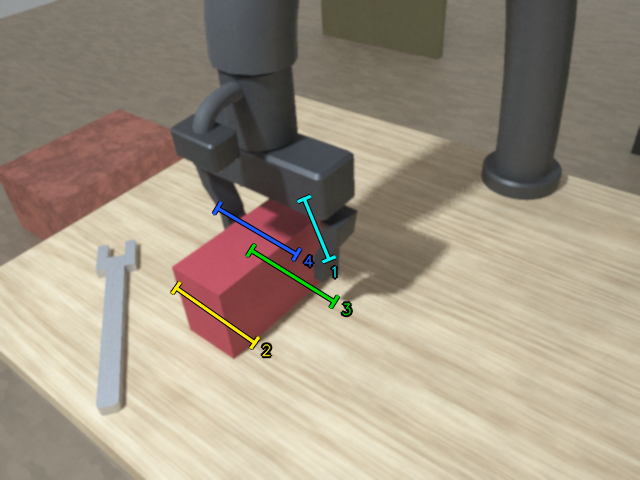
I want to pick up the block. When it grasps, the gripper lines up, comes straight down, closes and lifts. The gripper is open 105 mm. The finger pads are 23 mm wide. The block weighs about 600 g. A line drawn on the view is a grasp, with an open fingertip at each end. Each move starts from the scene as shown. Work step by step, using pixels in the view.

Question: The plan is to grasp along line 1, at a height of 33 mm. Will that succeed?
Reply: Open fingertips: (304, 199) and (329, 259)
Way in: clear.
The fingers overlap it by 45 mm from their tips.
They meet a corner or a slope.
That's too steep for friction to hold.
Answer: No

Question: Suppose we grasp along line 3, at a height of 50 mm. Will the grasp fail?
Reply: Open fingertips: (251, 250) and (334, 301)
Way in: a finger hits the block at (236, 232).
Answer: Yes
